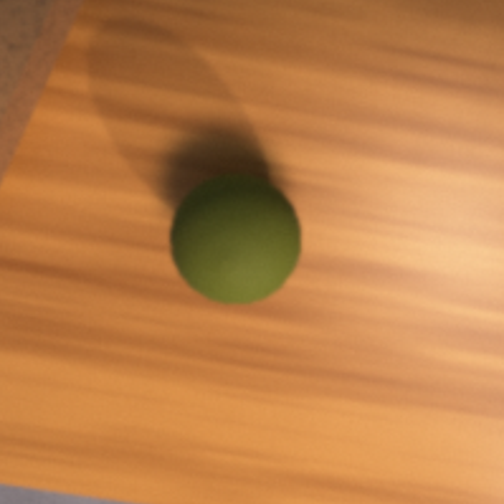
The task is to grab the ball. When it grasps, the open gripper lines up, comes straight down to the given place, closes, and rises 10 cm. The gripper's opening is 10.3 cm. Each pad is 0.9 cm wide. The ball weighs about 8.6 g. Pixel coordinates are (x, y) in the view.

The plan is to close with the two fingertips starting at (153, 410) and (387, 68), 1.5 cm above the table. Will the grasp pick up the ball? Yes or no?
Yes
